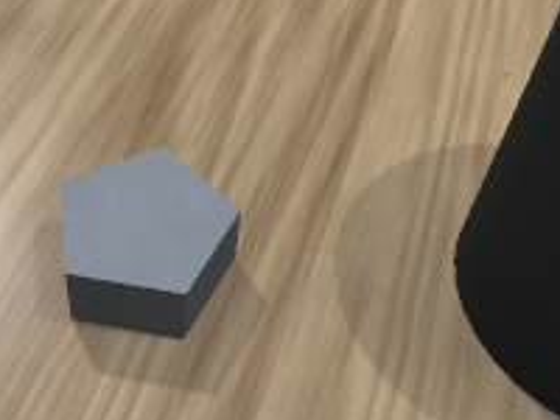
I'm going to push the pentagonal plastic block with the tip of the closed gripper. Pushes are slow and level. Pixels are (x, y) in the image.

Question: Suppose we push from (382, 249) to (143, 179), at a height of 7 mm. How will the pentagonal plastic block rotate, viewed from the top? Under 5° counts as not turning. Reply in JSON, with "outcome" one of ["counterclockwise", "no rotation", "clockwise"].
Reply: {"outcome": "counterclockwise"}
